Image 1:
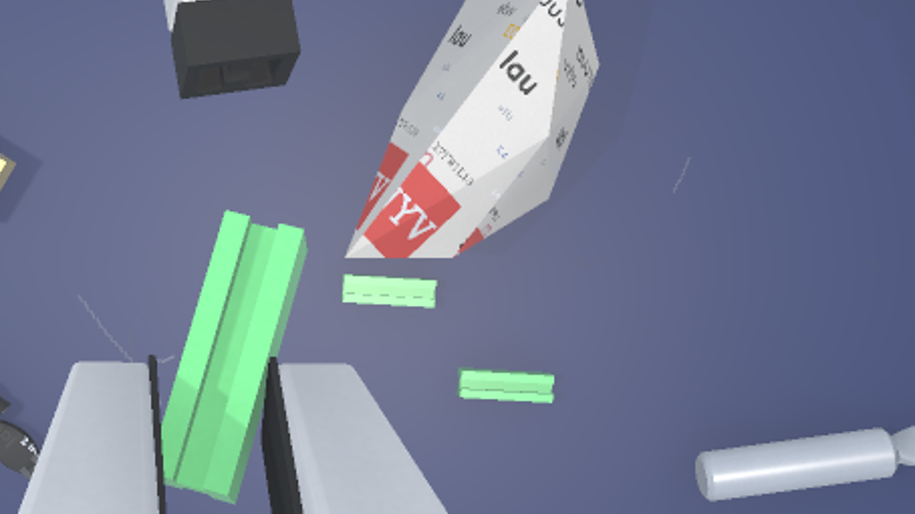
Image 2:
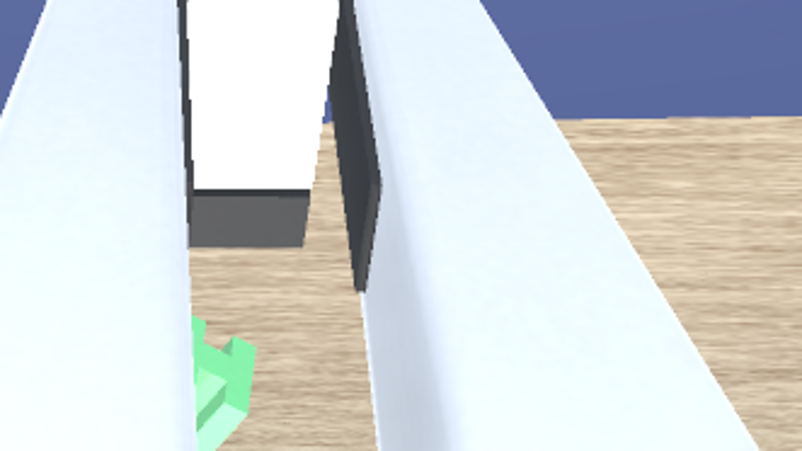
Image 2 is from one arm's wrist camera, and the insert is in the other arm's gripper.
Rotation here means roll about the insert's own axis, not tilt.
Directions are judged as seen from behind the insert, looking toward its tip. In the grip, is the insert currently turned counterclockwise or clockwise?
Counterclockwise
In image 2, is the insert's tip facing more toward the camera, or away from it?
Toward
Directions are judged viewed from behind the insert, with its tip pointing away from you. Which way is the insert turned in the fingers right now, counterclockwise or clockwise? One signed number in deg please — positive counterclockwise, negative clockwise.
12
